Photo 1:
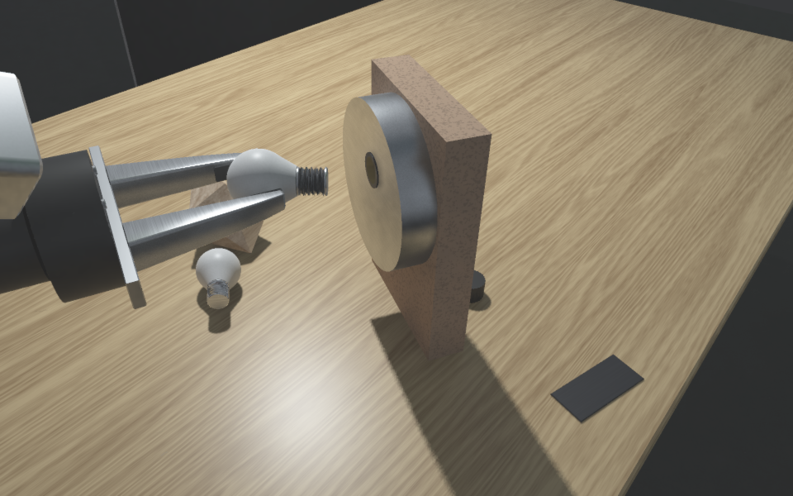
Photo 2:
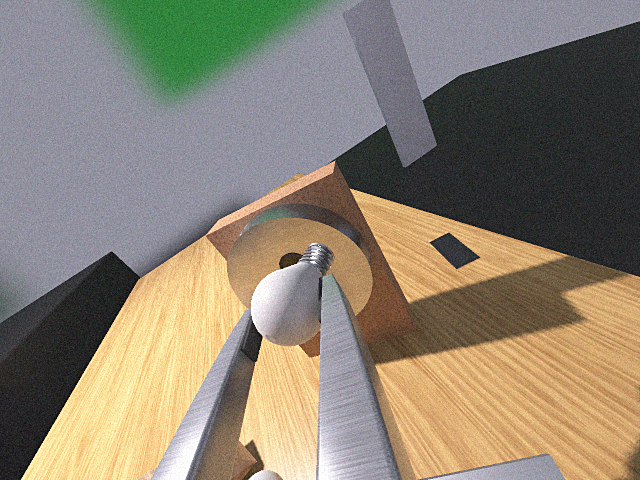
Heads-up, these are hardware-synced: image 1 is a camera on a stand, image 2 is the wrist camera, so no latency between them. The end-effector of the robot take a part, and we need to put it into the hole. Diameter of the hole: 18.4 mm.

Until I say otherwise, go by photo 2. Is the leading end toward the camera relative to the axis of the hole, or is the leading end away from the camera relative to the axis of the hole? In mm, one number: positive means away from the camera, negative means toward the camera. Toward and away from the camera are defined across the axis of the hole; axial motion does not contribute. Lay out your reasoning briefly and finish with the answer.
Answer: Photo 2: leading end at (321, 253), hole at (294, 266)
Photo 1: leading end at (327, 181), hole at (370, 170)
Let g be the gap along the axis, d the offset away from photo 2's camera, and s the offset to the right in photo 2
s ≈ 15.4 mm
In photo 2 it looks -11.1 mm out along the axis: 0.64 g + 0.77 d - 0.04 s = -11.1
In photo 1 it looks 25.4 mm out along the axis: 0.96 g + 0.27 d - 0.08 s = 25.4
Solving: g = 41.2 mm, d = -47.9 mm
So: -47.9
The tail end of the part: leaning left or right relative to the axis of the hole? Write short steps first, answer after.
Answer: Leading end at (321, 253)
50 mm back along its center line: (277, 326)
If it were straight, that would be at (309, 322)
The difference has a component of 30.1 px left
At about 2.31 px/mm, that's 30.1 / 2.31 = 13.0 mm
Its tail end leans asin(13.0 / 50) = 15° that way, so its leading end points right
So: left
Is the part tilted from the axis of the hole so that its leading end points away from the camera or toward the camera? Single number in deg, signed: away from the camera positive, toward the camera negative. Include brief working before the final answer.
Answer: If it were straight, the part would be seen about 36° from end-on
It's seen about 50° from end-on
Its tail end leans 50 - 36 = 14° away from the camera, so its leading end points toward the camera
So: -14
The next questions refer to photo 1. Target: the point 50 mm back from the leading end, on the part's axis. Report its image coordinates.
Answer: (238, 180)
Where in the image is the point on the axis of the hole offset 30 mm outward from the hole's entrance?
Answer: (327, 178)
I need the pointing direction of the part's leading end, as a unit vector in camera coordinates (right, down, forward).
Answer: [1.00, 0.01, 0.03]
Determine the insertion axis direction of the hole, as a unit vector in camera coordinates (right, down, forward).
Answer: [0.93, -0.21, 0.30]
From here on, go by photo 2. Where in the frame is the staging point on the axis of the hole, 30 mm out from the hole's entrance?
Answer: (286, 292)
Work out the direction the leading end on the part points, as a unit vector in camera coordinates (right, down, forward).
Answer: [0.40, -0.63, 0.67]
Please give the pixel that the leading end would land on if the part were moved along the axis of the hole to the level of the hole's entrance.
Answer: (327, 218)
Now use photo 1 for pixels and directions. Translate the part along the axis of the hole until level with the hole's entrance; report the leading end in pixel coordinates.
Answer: (395, 168)
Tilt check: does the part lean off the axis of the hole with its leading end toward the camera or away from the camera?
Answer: toward
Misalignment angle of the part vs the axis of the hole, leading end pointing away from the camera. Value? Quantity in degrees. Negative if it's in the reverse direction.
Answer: -17
